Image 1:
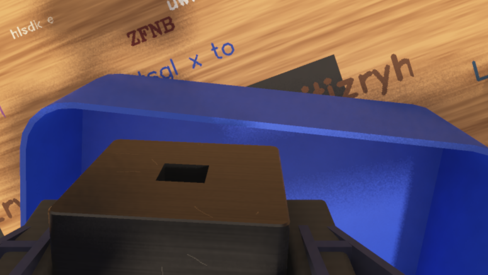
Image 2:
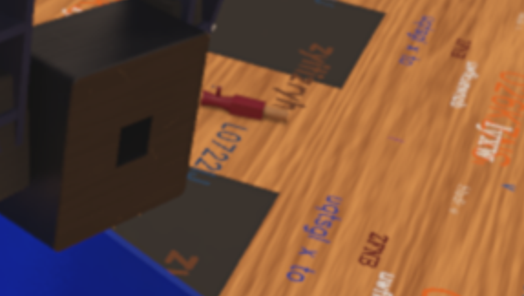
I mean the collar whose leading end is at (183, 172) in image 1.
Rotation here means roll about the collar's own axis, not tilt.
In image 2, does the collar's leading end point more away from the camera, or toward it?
toward
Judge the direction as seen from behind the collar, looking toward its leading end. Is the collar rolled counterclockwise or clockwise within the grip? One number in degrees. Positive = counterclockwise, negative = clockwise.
4
